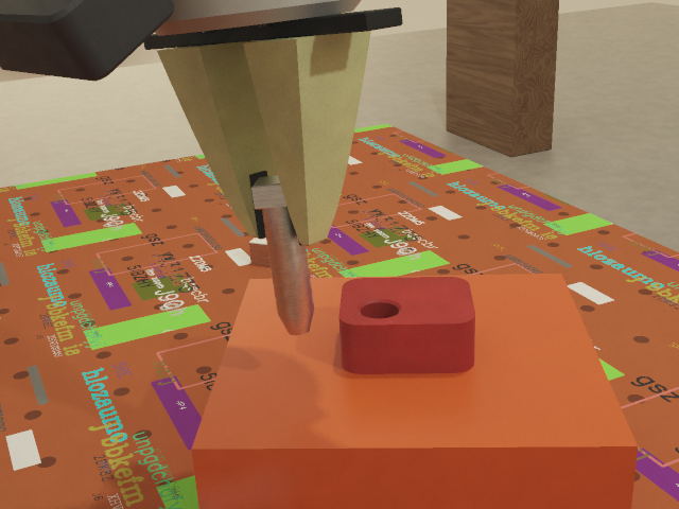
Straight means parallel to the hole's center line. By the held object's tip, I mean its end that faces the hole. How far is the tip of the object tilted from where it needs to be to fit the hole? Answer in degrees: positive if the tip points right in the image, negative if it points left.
+4°
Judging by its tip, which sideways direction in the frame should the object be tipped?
Left
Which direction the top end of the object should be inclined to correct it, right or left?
It should be inclined to the right.
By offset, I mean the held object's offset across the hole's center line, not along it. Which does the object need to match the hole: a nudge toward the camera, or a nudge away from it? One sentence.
It needs a nudge away from the camera.
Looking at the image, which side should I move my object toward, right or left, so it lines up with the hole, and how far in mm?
Right, 34.7 mm
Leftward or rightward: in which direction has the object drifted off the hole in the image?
Leftward
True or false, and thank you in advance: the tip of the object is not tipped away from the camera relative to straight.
True
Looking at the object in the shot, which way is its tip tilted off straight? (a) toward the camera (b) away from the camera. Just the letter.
a
